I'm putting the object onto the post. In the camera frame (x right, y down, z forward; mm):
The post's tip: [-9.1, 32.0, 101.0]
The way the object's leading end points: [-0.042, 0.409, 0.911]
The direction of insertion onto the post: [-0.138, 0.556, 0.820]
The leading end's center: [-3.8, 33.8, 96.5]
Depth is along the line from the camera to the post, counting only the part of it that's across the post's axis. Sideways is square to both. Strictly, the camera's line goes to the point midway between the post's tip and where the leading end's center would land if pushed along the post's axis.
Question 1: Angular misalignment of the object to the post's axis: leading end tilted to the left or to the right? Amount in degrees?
right, 3 deg

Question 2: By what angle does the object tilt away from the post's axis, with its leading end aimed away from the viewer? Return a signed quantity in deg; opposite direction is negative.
+11

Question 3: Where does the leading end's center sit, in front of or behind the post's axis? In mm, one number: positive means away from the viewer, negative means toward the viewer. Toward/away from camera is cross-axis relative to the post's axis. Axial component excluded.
-2.6

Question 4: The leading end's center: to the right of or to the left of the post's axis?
right
